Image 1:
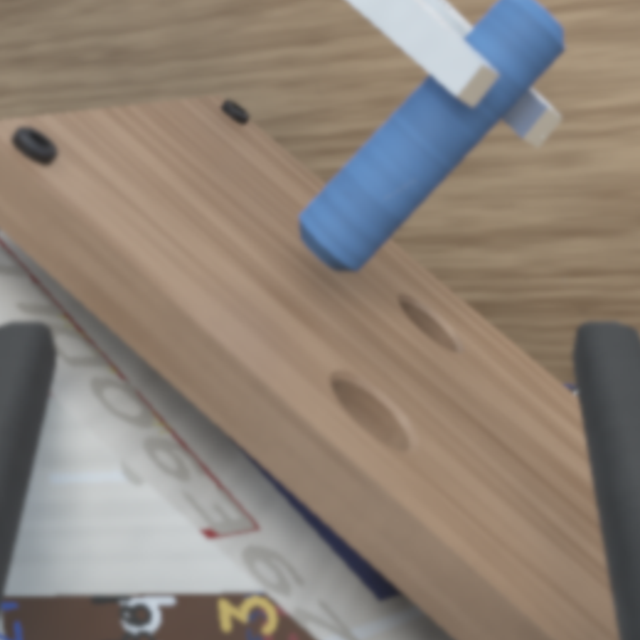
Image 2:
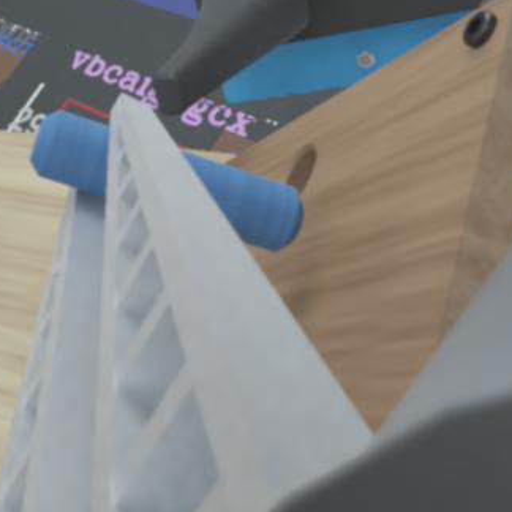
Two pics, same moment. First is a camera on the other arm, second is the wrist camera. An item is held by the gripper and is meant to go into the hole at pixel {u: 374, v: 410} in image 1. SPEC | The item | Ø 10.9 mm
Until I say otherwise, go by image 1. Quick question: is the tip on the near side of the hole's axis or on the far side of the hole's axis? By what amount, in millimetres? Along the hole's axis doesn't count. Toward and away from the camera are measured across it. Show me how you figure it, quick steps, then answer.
Image 1: tip at (319, 253), hole at (374, 410)
Image 2: tip at (294, 223), hole at (296, 175)
Let g be the gap along the axis, d the offset away from image 1's camera, and s the offset to the right in image 1
s ≈ -17.7 mm
In image 1 it looks 10.4 mm out along the axis: 0.94 g + 0.35 d + 0.02 s = 10.4
In image 2 it looks 6.9 mm across the axis (down is positive): 0.89 d + 0.45 s = 6.9
Solving: g = 5.2 mm, d = 16.7 mm
So: Far side, 16.7 mm
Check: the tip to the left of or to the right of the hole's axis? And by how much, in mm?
Left, 17.7 mm
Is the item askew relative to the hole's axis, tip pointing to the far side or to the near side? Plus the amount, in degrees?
Near side, 7°
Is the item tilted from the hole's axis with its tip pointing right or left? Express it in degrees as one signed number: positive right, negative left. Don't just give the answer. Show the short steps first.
Tip at (319, 253)
30 mm back along its center line: (473, 88)
If it were straight, that would be at (460, 78)
The difference has a component of 15.0 px right
At about 7.66 px/mm, that's 15.0 / 7.66 = 2.0 mm
Its tail end leans asin(2.0 / 30) = 4° that way, so its tip points left
So: -4
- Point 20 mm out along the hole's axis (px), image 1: (480, 283)
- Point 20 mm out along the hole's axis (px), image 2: (202, 128)
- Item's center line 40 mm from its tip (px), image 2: (58, 146)
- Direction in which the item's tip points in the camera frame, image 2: [0.94, 0.31, 0.10]
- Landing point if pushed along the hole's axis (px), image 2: (322, 237)
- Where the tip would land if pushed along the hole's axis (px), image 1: (294, 283)
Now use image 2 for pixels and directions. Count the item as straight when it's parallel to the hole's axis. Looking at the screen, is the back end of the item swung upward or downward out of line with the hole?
downward
